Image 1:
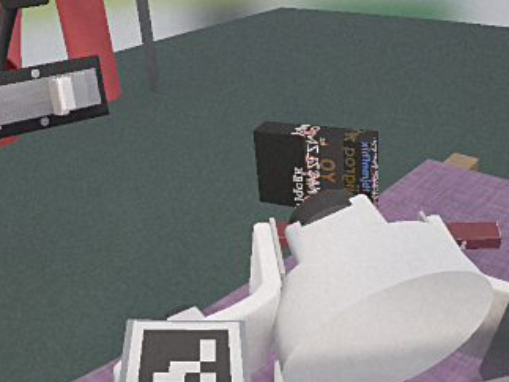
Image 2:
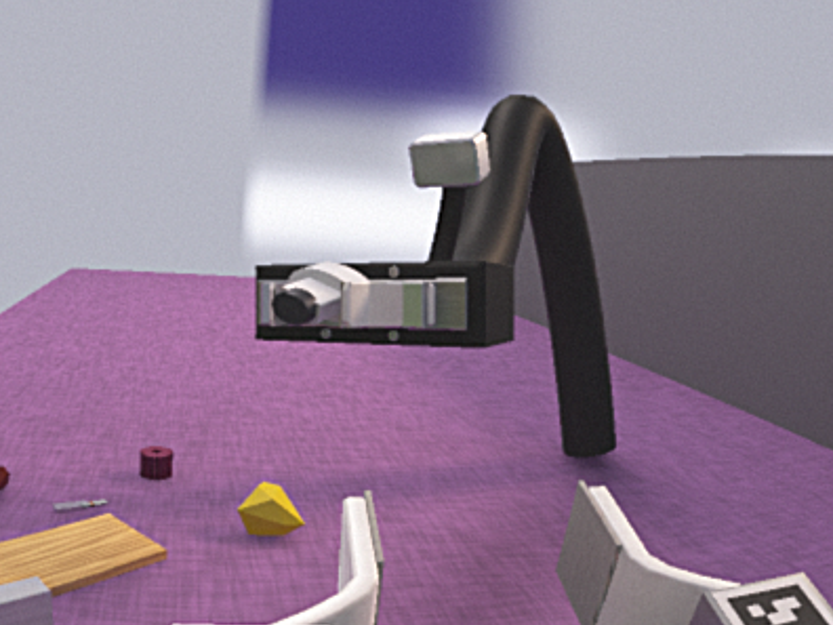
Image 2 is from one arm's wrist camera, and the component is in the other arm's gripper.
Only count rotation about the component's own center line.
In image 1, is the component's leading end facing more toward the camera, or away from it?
away
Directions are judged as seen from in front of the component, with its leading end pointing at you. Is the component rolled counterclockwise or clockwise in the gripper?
clockwise
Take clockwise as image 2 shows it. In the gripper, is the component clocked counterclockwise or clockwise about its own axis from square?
clockwise
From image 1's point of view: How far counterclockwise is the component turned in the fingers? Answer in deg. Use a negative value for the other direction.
+24
